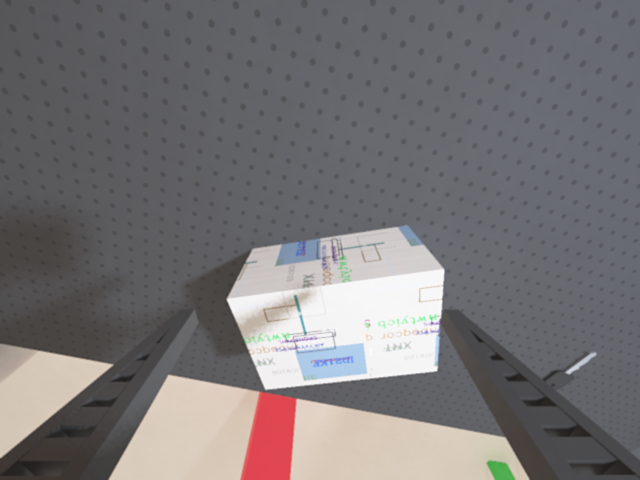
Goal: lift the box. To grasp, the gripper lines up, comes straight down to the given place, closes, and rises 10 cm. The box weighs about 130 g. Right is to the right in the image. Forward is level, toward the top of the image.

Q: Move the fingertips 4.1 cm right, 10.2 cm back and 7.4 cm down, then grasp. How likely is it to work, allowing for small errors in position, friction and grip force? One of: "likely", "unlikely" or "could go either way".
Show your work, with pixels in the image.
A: Open fingertips: (322, 346) and (423, 346)
Their height above the table: 2.9 cm
Way in: a finger hits the box at (317, 378).
Answer: unlikely
